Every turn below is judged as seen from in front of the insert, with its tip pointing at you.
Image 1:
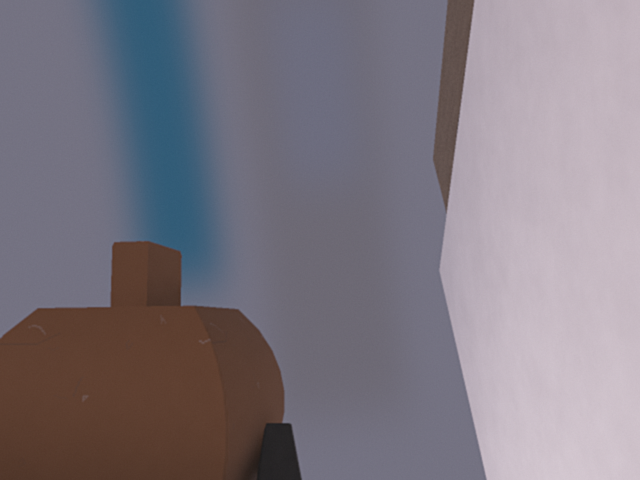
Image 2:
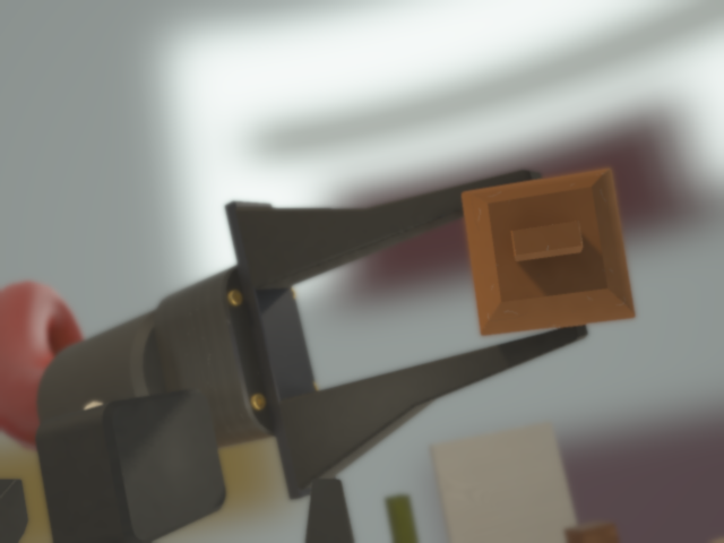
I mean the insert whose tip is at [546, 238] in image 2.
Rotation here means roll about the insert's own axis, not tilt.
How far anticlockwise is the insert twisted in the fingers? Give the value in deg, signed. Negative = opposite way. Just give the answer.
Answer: -8

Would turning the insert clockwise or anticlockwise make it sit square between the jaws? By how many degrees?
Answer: 8° anticlockwise
